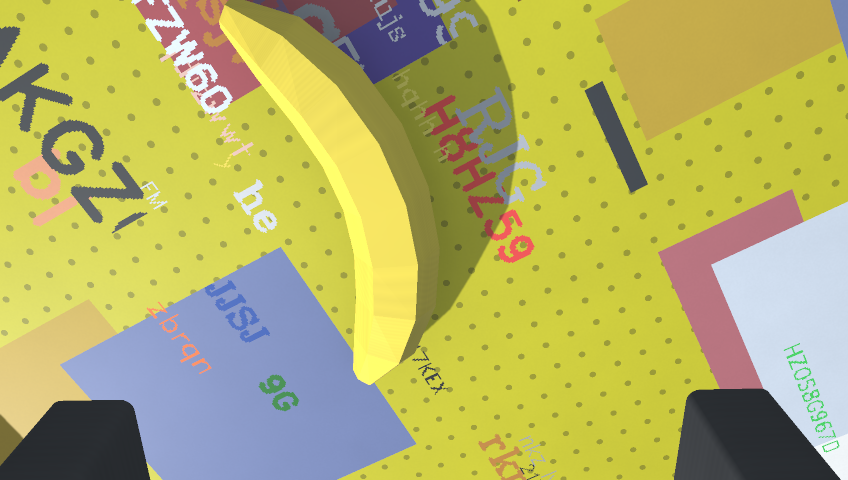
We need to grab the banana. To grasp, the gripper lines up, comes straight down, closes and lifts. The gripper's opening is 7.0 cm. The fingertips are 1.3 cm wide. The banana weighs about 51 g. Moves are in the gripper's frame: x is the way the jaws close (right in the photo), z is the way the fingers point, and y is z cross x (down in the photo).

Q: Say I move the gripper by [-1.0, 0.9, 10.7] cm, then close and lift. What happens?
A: The fingers miss it, and close on air.
